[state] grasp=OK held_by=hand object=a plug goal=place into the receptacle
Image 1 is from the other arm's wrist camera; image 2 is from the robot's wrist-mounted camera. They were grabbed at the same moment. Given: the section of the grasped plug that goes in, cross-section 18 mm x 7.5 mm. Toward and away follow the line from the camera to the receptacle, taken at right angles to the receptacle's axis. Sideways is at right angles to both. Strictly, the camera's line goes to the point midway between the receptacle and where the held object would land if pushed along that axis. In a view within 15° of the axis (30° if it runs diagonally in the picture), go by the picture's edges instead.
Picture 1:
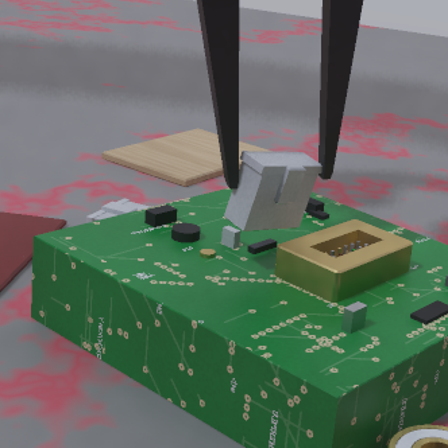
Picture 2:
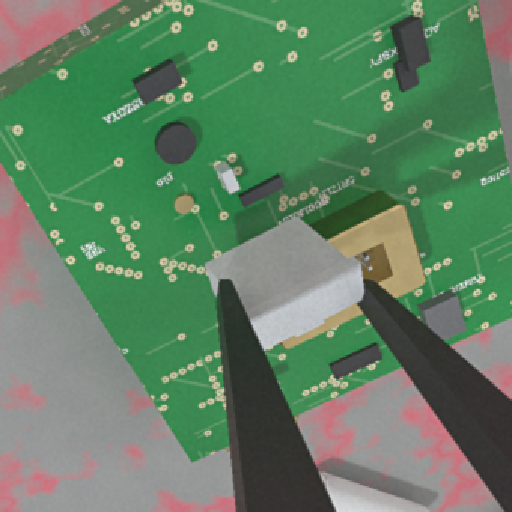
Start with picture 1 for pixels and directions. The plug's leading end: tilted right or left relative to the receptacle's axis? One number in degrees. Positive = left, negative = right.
+12
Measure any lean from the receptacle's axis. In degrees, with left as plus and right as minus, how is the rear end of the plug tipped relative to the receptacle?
-12°
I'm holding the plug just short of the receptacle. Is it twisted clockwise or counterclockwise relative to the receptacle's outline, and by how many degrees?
Clockwise, 5 degrees.
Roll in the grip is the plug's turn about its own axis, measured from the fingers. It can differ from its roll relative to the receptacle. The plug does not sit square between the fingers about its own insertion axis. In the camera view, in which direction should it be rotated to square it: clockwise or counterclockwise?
Clockwise
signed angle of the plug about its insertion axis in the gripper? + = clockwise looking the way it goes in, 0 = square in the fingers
-22°
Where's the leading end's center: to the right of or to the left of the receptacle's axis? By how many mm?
20.9 mm left
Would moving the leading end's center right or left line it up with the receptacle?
right
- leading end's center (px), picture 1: (261, 222)
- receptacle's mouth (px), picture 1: (347, 243)
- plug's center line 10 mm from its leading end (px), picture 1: (274, 185)
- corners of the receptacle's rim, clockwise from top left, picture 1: (309, 246), (358, 229), (383, 239), (335, 257)
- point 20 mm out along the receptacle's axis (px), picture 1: (357, 165)
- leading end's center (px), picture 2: (253, 254)
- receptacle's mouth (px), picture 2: (341, 282)
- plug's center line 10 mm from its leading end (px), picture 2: (283, 285)
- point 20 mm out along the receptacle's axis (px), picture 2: (395, 340)
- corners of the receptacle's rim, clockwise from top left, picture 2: (289, 288), (382, 242), (393, 275), (302, 319)
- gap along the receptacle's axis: 2.8 mm
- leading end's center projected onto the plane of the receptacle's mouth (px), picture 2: (248, 247)
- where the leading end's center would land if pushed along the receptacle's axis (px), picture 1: (260, 233)
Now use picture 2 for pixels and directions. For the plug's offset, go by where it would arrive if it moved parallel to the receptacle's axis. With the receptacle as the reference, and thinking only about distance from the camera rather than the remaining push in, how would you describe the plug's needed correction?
Further from the camera
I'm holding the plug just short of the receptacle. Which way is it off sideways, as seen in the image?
Left.
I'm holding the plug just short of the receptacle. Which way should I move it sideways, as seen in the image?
Right.
